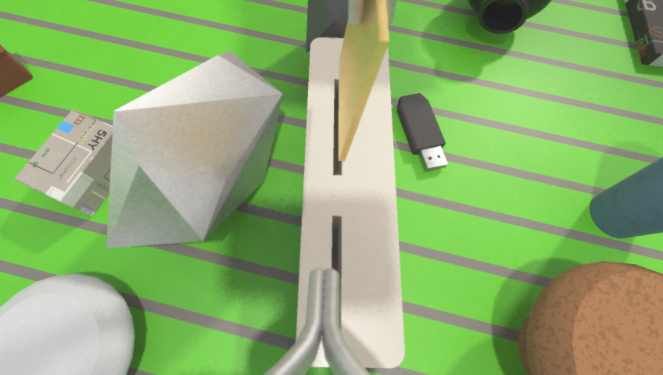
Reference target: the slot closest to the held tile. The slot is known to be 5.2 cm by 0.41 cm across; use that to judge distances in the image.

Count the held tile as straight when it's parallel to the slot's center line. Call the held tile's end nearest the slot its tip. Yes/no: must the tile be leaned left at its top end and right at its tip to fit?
yes

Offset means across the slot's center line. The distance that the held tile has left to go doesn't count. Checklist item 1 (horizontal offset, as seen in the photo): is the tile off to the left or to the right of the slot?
Right

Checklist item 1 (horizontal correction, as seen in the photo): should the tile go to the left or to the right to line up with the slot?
Left

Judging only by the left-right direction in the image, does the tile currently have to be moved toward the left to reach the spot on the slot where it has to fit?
Yes

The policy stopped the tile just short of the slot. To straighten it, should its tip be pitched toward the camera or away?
Its tip should be pitched away from the camera.

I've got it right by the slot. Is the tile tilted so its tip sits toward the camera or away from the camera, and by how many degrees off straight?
Tip toward the camera, 3.9°

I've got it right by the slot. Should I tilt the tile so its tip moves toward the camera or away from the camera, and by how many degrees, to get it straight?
Tip away from the camera, 3.9°

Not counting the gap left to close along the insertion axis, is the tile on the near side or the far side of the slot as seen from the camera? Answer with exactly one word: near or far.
near
